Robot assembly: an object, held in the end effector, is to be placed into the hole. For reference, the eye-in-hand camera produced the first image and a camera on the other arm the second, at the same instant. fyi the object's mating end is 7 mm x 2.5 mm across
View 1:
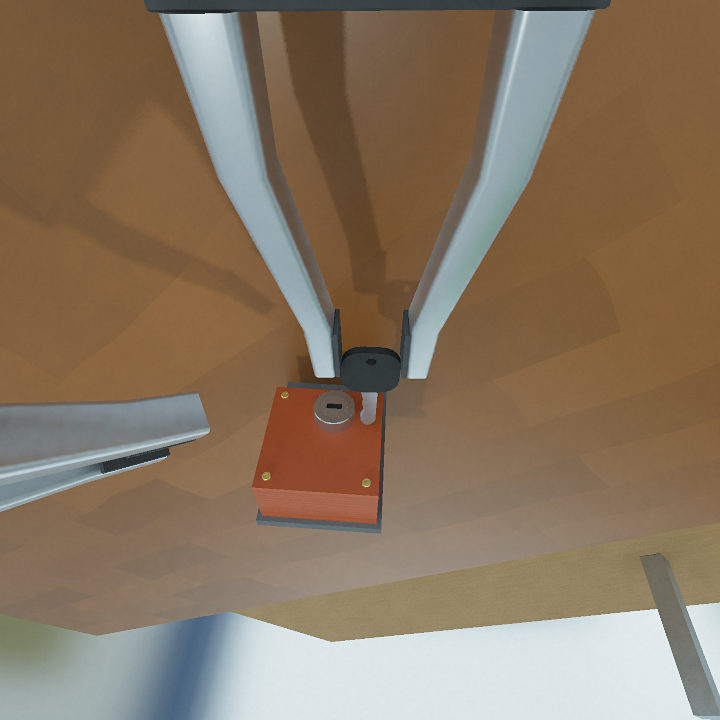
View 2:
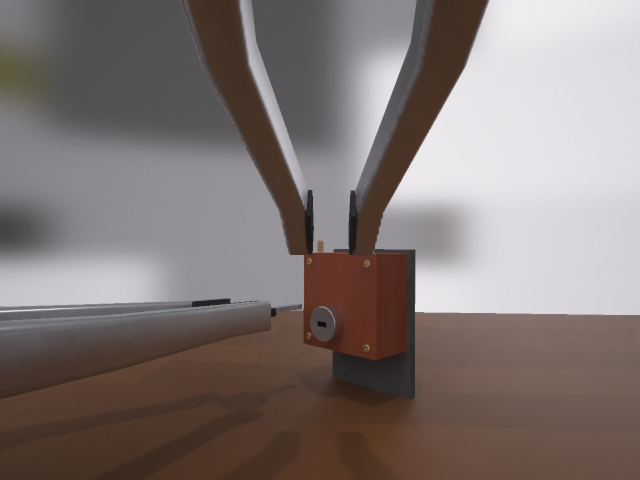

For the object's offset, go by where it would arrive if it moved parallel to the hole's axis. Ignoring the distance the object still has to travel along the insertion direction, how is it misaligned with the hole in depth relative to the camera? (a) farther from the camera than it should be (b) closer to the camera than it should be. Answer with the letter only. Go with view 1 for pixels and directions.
b

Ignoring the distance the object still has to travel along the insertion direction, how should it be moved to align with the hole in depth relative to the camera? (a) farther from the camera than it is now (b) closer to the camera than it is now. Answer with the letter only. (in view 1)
a

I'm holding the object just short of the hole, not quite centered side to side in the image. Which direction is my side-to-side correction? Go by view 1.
Leftward.
